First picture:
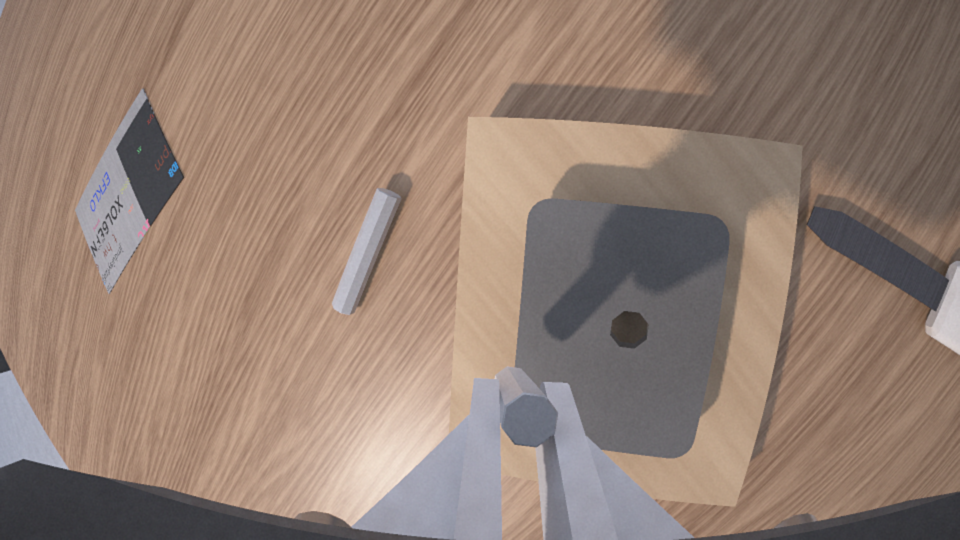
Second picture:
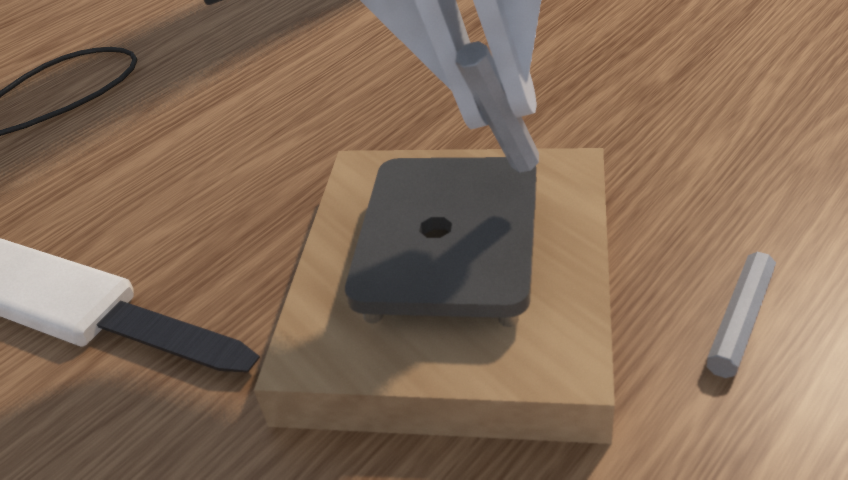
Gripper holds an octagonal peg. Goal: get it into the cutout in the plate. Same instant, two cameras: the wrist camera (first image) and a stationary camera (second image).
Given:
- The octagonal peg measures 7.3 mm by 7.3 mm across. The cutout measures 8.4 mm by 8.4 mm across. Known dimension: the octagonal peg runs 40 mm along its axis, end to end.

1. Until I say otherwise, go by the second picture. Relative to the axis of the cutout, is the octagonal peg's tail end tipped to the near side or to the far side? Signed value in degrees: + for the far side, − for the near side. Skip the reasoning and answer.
-13
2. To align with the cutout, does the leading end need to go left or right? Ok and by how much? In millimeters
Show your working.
Leading end at (525, 160), cutout at (435, 227)
Gap along the axis ≈ 12.6 mm
Pushed straight in, it lands at (526, 198)
Its miss has a component of 93.3 px right
Scale that way ≈ 3.77 px/mm
Offset = 93.3 / 3.77 = 24.7 mm
Answer: Left, 24.7 mm
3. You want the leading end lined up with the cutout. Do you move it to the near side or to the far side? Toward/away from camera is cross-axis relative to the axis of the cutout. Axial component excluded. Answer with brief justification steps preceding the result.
The second picture: leading end at (525, 160), cutout at (435, 227)
The first picture: leading end at (511, 384), cutout at (629, 329)
Let g be the gap along the axis, d the offset away from the second picture's camera, and s the offset to the right in the second picture
s ≈ 24.8 mm
In the second picture it looks 14.0 mm out along the axis: 0.76 g + 0.65 d - 0.05 s = 14.0
In the first picture it looks 11.7 mm out along the axis: 0.25 g + 0.97 d + 0.01 s = 11.7
Solving: g = 12.8 mm, d = 8.5 mm
Answer: Near side
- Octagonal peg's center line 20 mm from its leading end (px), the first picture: (518, 398)
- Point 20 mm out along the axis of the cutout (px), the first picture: (629, 356)
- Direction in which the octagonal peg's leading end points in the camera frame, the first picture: [0.00, 0.10, 0.99]
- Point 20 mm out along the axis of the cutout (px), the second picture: (427, 166)
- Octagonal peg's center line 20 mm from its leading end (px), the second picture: (500, 111)
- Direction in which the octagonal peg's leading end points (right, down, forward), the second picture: [0.40, 0.52, 0.76]
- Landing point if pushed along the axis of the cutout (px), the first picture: (523, 365)
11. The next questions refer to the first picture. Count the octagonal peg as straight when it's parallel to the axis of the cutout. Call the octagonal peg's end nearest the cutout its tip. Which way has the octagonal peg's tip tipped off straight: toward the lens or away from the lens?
Away from the lens, by 19°.
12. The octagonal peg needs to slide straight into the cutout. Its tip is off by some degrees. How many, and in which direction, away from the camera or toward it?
19 degrees, away from the camera.
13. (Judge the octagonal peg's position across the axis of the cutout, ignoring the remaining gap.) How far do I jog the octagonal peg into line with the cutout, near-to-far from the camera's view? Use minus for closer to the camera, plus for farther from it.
-17.0 mm
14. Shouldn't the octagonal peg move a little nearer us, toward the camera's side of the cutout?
Yes
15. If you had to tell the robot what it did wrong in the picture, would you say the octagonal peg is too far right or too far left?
I'd say it's too far left.
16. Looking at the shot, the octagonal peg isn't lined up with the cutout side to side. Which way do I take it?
Right
